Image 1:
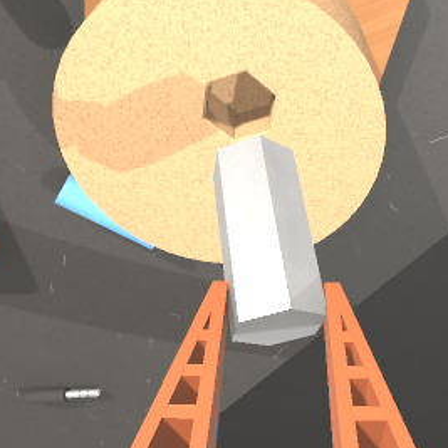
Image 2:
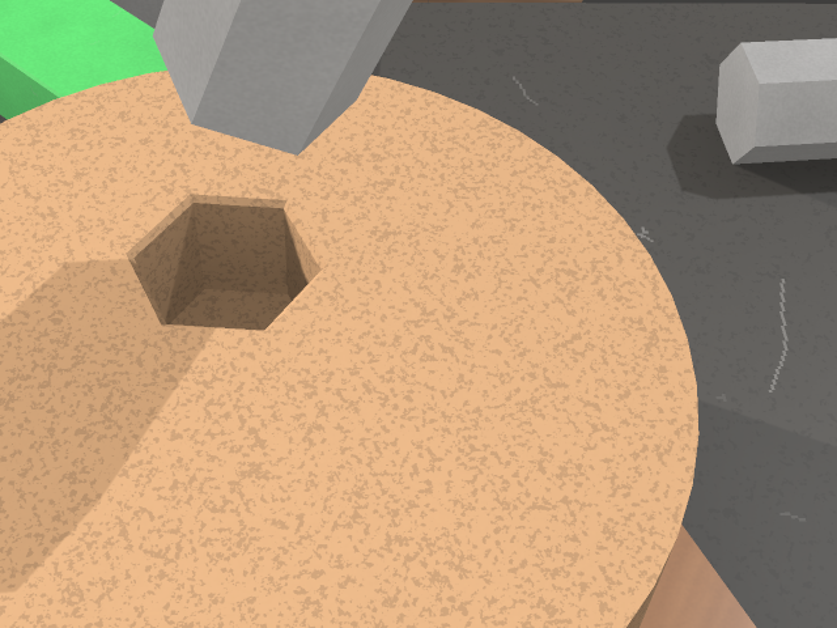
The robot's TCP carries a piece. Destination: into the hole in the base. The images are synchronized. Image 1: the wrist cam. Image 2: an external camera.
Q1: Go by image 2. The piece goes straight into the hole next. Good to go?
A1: Not yet. Tilt the piece's rear end 18.1 degrees left and 11.5 degrees farther from the camera, pivoting on its tip. Move the piece 6.9 mm left and 2.4 mm closer to the camera. Then push it straight in.

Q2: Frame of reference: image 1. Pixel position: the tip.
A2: [252, 163]

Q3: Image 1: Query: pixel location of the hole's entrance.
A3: [239, 108]

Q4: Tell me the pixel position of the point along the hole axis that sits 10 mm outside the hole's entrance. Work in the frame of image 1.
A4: [237, 120]

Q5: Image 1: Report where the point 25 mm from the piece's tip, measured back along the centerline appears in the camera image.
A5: [262, 225]

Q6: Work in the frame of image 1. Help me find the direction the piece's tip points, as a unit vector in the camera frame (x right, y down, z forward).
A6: [-0.16, -0.86, 0.49]

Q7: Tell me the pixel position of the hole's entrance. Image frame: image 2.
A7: [227, 259]

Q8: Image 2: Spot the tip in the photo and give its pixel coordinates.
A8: [257, 68]

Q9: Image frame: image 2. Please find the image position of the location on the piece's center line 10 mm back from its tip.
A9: [277, 22]

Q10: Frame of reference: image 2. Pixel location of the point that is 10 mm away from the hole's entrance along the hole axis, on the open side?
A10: [222, 217]

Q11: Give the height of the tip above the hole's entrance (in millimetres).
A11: 37.1

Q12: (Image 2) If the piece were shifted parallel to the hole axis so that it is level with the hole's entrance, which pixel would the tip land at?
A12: [268, 245]

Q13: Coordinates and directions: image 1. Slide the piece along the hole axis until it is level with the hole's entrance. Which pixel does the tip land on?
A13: [257, 111]
